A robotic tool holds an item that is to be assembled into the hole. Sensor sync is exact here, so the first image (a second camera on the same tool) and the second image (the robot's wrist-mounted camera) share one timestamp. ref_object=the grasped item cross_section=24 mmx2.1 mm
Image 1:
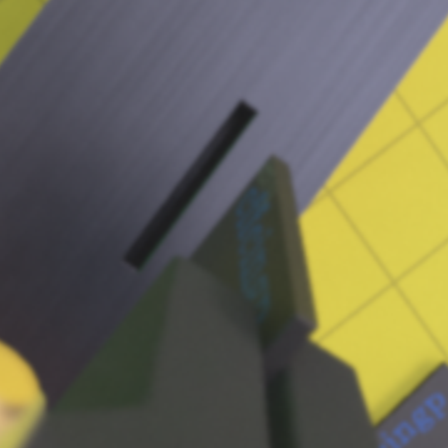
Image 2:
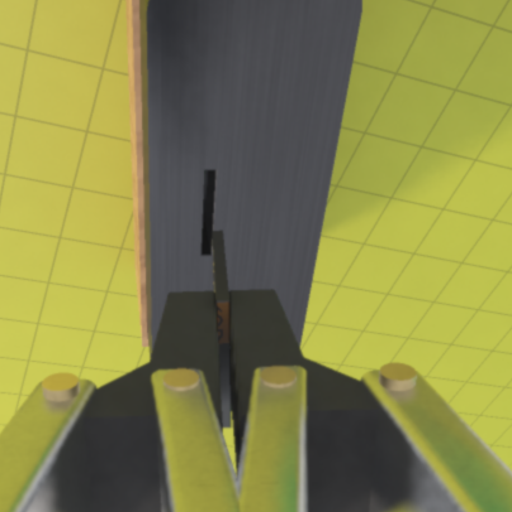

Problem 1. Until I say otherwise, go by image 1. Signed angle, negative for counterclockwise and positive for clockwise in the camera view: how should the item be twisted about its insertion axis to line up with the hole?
2°
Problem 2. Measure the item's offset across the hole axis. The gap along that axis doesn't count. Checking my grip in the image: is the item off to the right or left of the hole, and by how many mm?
Left, 1.4 mm
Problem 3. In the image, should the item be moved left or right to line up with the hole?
Right
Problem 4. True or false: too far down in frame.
True
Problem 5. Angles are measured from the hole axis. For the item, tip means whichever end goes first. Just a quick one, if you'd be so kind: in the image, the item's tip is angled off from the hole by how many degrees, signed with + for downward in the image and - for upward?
-19°
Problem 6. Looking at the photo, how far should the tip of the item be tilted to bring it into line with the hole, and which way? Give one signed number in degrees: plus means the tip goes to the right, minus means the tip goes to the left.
-6°
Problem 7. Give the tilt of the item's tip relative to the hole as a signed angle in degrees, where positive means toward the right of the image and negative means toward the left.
+6°
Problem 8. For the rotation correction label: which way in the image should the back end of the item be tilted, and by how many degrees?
Right, 6°
